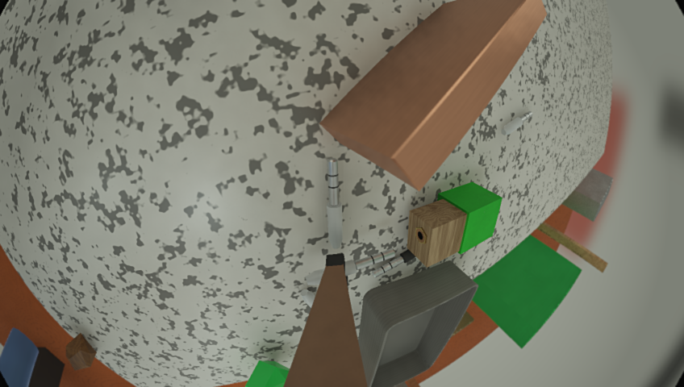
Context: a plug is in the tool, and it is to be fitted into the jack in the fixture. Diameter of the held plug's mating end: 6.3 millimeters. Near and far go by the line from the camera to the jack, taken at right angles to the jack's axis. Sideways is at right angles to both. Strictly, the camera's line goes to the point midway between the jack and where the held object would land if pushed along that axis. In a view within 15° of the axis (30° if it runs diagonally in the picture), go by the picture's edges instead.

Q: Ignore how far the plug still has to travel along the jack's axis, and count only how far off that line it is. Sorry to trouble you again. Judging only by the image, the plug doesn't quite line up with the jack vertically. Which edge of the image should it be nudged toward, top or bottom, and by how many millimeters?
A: Top, 4.0 mm
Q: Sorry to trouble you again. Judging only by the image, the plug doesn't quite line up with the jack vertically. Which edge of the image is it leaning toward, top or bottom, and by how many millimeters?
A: Bottom, 4.0 mm
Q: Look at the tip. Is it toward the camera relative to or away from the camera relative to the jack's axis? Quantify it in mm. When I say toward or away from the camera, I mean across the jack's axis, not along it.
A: 3.5 mm away
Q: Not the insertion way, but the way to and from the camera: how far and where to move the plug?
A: 3.5 mm closer to the camera
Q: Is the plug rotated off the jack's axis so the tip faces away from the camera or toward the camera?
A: toward
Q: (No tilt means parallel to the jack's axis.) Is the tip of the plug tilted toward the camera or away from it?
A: toward
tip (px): [394, 252]
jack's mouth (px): [420, 235]
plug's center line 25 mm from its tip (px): [361, 263]
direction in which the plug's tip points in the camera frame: [0.94, -0.25, 0.22]
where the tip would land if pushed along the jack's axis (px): [420, 241]
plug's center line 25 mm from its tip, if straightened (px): [361, 264]
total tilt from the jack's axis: 4 deg
